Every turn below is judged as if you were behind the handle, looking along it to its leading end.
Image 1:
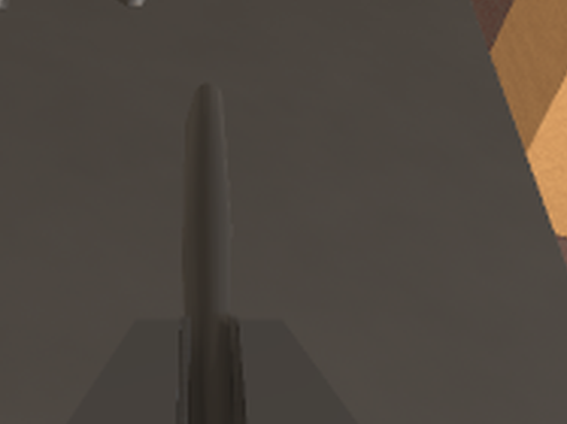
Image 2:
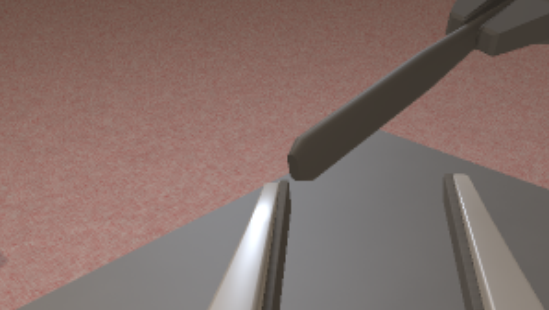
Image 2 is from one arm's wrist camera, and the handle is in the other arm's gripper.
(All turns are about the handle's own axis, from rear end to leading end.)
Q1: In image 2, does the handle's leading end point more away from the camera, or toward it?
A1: Toward
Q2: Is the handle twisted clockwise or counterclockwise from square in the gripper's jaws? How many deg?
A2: 16° clockwise
